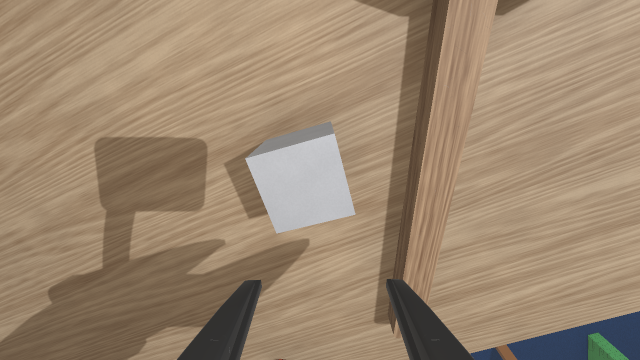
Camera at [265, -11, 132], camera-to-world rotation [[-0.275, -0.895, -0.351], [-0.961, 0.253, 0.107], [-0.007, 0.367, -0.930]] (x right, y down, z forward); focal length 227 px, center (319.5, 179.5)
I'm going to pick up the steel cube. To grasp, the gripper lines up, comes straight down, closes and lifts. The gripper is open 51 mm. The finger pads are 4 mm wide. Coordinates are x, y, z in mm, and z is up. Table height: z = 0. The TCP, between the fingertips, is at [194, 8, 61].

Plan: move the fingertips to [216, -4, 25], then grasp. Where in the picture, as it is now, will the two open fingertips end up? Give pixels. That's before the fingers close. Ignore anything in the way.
[284, 193] and [383, 192]

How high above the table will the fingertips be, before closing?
25 mm

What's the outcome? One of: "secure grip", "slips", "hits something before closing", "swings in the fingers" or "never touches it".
hits something before closing

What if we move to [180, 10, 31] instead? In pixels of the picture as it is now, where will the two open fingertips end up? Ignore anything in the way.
[279, 259] and [371, 259]

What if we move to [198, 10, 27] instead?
[270, 230] and [363, 229]

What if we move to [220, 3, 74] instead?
[235, 252] and [397, 251]

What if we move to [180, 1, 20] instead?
[298, 243] and [383, 243]
